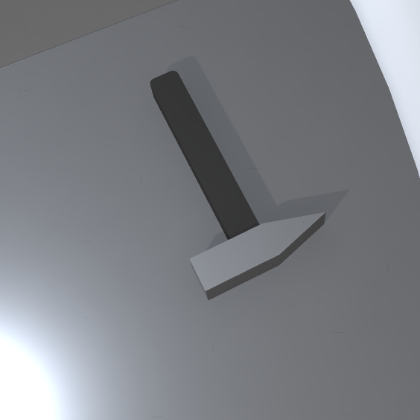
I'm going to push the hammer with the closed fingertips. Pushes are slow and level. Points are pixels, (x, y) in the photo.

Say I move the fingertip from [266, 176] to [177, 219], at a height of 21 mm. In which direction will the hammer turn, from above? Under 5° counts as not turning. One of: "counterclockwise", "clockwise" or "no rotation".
counterclockwise
